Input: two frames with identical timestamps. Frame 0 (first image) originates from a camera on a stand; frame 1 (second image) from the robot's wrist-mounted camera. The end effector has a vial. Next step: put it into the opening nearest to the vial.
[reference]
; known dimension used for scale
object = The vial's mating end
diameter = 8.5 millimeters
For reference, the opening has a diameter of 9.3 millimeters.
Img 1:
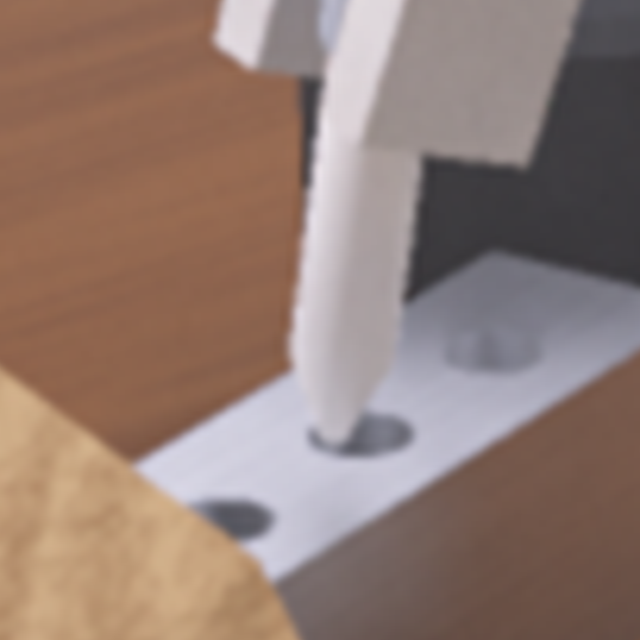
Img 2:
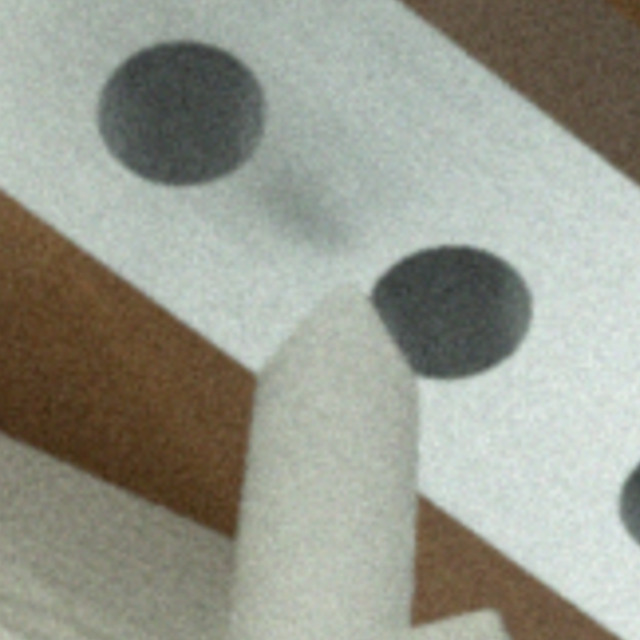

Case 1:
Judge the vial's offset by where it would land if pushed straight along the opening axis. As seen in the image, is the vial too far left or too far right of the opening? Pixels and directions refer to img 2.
Too far left
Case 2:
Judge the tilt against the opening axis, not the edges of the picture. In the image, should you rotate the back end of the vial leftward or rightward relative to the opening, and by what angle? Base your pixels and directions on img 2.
Rightward, 9°
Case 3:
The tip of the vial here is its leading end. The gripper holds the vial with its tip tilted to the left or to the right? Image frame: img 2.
The tip is tilted to the right.
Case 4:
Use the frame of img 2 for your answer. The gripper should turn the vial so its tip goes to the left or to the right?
So the tip goes to the left.
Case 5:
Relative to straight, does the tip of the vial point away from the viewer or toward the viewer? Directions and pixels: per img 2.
toward
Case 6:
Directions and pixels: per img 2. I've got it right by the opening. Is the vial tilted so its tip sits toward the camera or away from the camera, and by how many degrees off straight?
Tip toward the camera, 6°
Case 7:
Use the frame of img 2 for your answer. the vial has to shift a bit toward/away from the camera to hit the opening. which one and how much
away, 4.0 mm
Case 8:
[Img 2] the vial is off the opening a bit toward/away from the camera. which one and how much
toward, 4.0 mm
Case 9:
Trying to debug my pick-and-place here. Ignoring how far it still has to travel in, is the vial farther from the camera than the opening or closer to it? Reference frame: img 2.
Closer
